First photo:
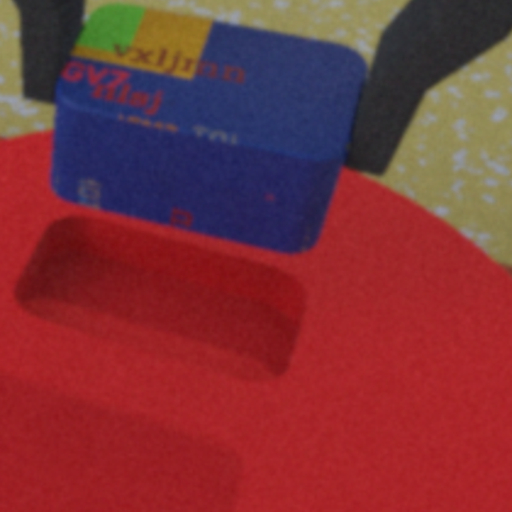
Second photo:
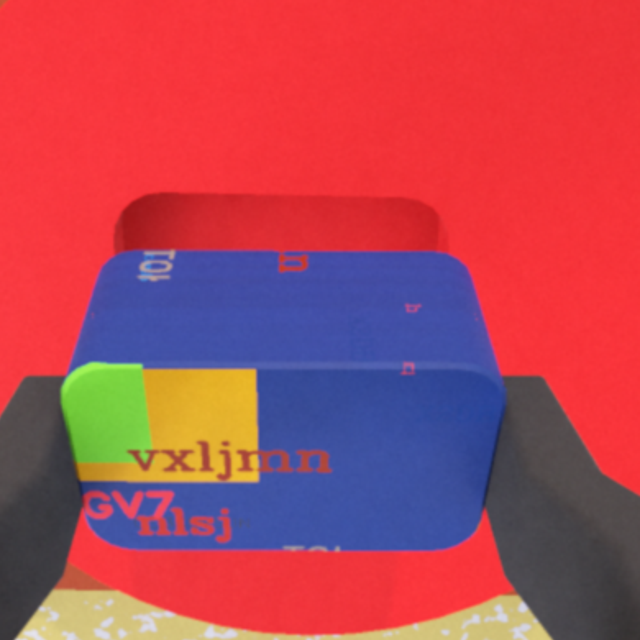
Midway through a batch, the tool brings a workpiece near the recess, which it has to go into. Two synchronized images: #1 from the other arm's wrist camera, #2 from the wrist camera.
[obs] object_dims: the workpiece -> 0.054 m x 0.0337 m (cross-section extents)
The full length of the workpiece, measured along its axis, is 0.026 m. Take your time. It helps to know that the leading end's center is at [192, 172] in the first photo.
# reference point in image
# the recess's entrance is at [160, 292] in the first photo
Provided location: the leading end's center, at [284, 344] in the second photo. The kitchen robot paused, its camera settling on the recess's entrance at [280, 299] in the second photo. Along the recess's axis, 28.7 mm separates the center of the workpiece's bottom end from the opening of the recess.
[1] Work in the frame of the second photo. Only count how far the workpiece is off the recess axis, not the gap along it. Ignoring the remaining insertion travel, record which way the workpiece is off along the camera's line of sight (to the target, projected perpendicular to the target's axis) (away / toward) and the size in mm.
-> Toward, 5.1 mm
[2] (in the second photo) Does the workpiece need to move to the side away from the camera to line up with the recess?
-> Yes
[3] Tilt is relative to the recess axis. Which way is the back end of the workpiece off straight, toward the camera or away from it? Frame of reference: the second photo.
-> Away from the camera, by 10.1°.
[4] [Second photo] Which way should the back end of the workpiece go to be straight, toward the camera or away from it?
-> Toward the camera, by 10.1°.
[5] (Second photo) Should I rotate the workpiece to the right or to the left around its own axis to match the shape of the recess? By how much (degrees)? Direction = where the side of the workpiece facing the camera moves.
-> 1.4 degrees right
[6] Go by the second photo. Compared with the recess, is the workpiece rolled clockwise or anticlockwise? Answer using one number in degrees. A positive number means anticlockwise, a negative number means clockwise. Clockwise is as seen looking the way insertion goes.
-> 1.4
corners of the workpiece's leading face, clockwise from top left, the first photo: [89, 96], [338, 148], [310, 260], [45, 197]
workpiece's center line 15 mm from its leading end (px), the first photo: [203, 118]
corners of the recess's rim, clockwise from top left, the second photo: [109, 190], [455, 198], [431, 394], [123, 389]
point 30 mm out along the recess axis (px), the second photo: [281, 378]
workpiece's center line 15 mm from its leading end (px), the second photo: [283, 410]
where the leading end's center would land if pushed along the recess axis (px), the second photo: [282, 273]
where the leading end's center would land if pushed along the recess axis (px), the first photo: [167, 278]
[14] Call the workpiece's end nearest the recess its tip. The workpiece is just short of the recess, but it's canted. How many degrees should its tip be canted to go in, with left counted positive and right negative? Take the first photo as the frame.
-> +1.6°
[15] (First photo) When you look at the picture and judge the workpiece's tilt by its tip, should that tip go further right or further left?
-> The tip should go further left.
